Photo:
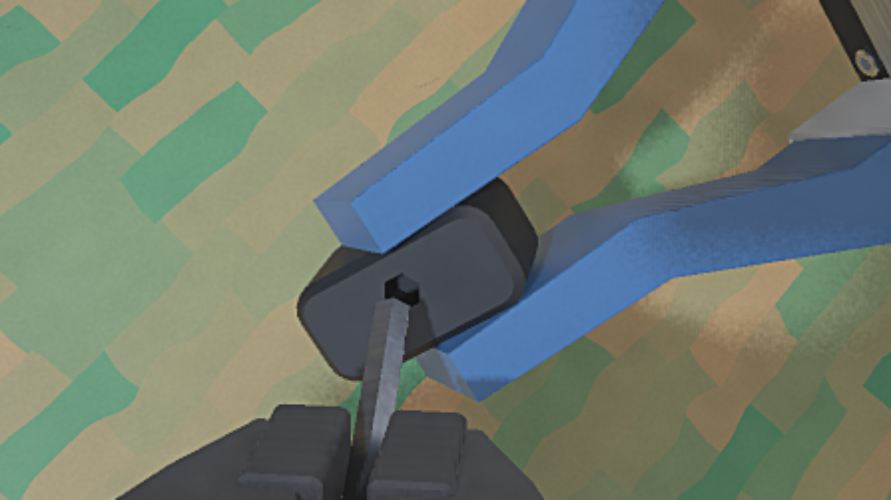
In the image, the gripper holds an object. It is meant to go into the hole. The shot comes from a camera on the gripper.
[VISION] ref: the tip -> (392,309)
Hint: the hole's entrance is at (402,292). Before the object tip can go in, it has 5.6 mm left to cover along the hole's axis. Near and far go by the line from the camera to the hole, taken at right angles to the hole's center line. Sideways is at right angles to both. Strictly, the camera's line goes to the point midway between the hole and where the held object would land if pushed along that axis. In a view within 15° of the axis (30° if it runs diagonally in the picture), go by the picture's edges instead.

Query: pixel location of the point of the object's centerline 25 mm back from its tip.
(364,484)
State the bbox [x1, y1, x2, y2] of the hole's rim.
[384, 274, 419, 310]
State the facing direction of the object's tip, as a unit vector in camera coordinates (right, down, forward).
[0.02, -0.67, 0.74]
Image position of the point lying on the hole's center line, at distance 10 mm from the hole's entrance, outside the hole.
(383,323)
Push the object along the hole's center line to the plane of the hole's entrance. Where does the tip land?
(402,292)
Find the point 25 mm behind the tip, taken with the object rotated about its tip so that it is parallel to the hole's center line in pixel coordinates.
(338,402)
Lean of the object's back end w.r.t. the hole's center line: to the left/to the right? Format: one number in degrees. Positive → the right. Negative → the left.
15
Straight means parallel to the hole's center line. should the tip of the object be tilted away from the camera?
yes
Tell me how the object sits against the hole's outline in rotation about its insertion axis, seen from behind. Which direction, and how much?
Clockwise, 10 degrees
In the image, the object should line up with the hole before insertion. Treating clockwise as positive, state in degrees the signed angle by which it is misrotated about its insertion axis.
+10°
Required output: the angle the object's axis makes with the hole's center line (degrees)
25°
